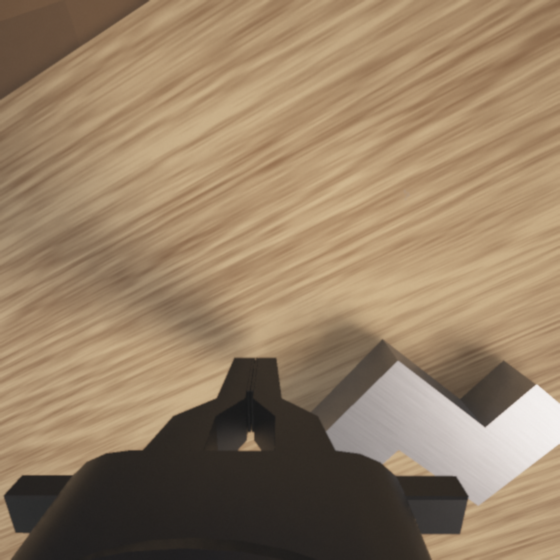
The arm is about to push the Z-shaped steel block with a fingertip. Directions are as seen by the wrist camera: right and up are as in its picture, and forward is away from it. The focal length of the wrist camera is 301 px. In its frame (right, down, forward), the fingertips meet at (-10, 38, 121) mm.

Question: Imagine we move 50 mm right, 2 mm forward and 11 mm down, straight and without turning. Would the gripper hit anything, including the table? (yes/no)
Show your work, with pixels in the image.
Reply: Path of the gripper's tip: (255, 375) to (377, 400)
Height above the table: 12 mm to 13 mm
After 26 mm, a finger hits the Z-shaped steel block at (342, 415).
Answer: yes

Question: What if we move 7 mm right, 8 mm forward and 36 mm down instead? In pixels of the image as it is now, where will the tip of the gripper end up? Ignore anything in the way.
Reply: (273, 453)
